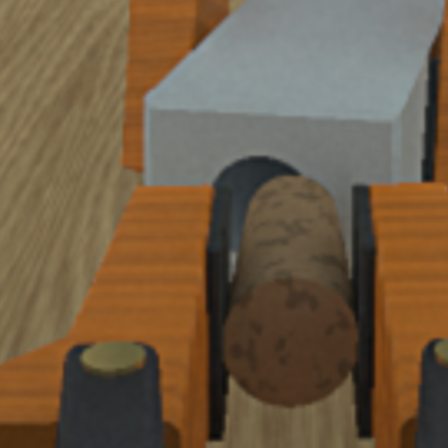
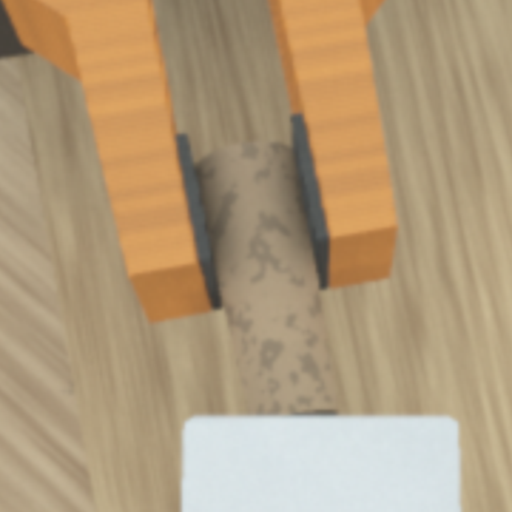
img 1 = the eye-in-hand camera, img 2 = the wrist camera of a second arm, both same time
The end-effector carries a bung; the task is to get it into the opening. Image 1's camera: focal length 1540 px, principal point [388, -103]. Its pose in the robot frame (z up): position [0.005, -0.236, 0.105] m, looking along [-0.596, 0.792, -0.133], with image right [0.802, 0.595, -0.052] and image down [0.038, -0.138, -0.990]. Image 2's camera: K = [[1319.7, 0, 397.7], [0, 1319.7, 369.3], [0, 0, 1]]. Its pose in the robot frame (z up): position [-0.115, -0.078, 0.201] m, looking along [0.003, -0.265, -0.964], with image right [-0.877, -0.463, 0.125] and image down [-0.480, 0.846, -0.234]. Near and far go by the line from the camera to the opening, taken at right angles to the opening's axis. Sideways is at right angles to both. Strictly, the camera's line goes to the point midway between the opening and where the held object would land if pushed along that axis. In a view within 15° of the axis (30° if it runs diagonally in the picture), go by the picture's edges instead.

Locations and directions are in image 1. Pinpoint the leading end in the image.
[292, 219]

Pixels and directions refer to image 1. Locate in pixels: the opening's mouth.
[262, 209]

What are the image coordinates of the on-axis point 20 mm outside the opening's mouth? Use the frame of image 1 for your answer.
[219, 278]

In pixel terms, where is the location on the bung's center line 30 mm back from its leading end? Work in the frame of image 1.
[290, 327]

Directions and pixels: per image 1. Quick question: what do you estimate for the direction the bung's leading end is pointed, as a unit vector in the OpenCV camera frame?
[-0.06, -0.13, 0.99]

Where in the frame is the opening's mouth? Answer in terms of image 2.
[329, 437]

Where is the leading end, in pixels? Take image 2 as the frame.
[295, 421]

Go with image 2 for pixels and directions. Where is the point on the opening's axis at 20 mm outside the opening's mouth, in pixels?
[329, 278]

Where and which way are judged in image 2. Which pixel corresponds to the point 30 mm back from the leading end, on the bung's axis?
[250, 189]

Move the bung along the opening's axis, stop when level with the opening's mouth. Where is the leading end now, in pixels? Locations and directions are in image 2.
[295, 437]

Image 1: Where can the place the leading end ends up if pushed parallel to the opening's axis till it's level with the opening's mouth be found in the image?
[296, 212]

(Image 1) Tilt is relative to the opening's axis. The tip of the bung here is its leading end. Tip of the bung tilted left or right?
Left

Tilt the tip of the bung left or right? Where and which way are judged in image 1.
Right

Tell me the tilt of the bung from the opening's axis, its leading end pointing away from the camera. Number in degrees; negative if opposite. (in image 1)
7

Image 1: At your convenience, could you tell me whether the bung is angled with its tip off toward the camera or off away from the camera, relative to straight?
Away
